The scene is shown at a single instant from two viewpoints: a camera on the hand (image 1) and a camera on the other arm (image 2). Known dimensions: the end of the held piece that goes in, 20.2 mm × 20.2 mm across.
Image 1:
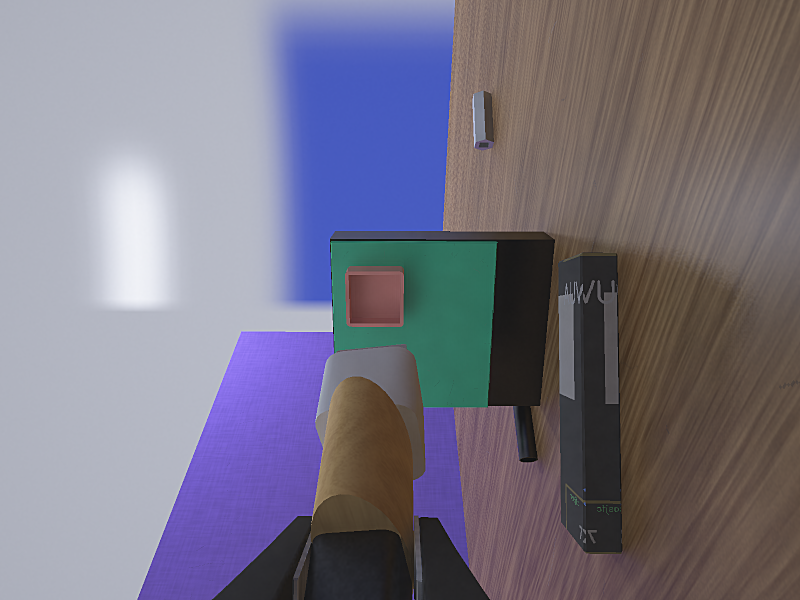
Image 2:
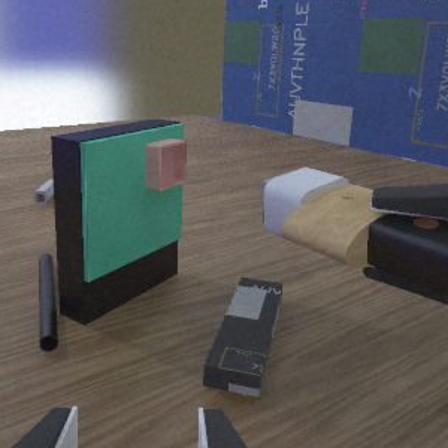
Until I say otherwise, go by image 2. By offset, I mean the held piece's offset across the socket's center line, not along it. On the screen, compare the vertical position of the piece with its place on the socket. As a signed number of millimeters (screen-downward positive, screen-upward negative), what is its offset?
+5 mm

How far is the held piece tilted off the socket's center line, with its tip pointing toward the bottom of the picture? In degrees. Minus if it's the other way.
-5.4

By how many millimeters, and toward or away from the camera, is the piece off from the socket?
1 mm toward the camera.

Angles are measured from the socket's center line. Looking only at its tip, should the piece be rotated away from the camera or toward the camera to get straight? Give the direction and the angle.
Toward the camera, 17.8°

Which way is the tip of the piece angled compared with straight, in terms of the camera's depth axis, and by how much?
Away from the camera, 17.8°

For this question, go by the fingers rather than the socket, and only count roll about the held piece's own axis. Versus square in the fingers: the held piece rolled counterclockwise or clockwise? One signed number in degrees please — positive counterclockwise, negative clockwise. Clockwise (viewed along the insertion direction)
7.8

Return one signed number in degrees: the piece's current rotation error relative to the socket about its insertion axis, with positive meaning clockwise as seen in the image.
-7.8
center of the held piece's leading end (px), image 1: [377, 371]
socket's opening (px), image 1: [374, 299]
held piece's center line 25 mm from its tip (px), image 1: [372, 439]
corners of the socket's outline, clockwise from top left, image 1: [348, 274], [400, 275], [400, 323], [349, 323]
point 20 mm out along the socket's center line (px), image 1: [371, 316]
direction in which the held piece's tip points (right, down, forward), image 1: [0.01, -0.58, 0.81]
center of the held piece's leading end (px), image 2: [277, 195]
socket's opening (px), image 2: [173, 165]
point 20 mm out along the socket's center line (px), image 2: [204, 171]
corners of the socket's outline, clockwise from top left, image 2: [161, 149], [185, 143], [184, 180], [160, 188]
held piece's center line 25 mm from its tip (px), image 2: [320, 210]
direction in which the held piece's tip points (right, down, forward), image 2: [-0.55, -0.24, 0.80]
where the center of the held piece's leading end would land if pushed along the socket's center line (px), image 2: [170, 173]
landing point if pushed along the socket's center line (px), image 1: [384, 305]

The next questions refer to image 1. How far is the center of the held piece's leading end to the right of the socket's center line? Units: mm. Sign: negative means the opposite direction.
4

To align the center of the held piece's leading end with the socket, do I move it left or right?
left
